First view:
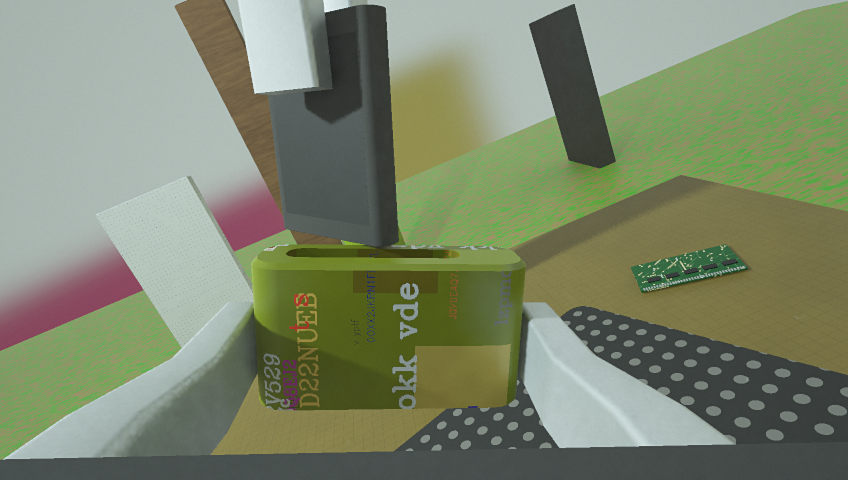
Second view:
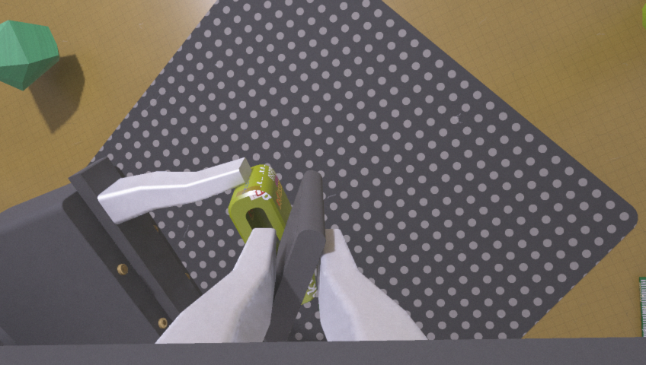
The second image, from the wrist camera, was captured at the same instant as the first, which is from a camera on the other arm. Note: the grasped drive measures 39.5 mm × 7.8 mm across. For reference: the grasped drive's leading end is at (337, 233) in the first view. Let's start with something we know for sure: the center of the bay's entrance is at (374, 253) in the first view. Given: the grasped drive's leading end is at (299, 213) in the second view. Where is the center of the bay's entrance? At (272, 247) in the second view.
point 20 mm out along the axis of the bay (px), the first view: (374, 166)
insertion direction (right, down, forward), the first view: [-0.03, 0.97, 0.22]
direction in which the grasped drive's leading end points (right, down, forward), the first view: [0.04, 0.96, 0.27]
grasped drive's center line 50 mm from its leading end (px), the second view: (292, 285)
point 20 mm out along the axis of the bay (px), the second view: (270, 275)
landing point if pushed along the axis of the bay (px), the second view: (299, 212)
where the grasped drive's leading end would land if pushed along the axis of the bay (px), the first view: (337, 236)

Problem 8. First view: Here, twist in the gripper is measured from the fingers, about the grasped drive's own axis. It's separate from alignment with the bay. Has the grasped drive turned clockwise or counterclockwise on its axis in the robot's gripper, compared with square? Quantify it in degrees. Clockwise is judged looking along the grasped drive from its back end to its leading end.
clockwise, 17.2°

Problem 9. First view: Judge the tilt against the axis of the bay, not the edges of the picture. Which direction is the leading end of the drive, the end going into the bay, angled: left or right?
right

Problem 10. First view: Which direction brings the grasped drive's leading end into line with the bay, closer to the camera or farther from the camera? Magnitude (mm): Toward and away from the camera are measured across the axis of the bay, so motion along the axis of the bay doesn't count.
closer, 18 mm

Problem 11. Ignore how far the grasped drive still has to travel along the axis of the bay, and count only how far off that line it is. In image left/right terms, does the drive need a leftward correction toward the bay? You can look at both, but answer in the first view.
No

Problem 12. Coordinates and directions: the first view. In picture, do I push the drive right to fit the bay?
Yes

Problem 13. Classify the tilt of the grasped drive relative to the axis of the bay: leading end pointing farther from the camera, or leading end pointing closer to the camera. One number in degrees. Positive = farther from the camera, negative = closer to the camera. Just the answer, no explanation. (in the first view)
+2.6

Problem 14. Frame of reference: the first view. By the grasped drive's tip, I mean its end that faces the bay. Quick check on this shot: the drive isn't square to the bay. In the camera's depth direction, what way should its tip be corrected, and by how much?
Toward the camera, 2.6°

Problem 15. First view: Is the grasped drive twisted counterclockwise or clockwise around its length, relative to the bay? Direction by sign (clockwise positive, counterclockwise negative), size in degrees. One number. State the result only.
+40.9

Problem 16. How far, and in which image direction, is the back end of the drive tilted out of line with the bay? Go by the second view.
4.2° to the left

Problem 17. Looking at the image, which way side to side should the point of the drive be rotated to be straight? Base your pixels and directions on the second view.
Left

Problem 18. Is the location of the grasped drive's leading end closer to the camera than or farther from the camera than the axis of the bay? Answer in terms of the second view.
closer

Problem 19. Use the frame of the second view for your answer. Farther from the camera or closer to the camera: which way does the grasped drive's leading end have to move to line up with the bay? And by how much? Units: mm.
farther, 16 mm
